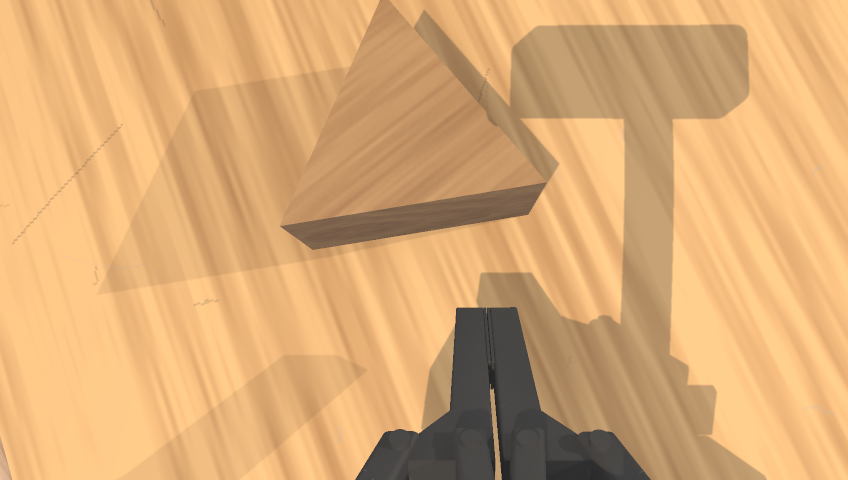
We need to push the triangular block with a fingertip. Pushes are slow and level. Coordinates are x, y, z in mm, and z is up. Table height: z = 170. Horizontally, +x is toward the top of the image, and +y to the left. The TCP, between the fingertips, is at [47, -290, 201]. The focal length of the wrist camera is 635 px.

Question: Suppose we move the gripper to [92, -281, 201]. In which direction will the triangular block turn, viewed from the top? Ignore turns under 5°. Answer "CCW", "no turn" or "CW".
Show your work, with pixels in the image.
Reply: The push goes from [486, 321] to [453, 166].
In the image, it goes mostly up.
The center of mass is at [407, 154]. Projected to the push's height, it's at [405, 143].
The push's line passes right of the center of mass.
Pushing up, right of the center of mass, turns it counterclockwise.
Answer: CCW
